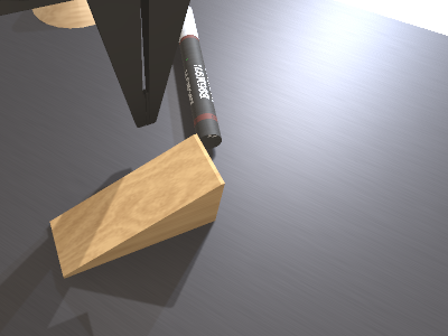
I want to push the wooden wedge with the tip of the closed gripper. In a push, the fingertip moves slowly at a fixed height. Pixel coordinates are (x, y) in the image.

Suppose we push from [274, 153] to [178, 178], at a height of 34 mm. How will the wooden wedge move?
It slides along with almost no turn.
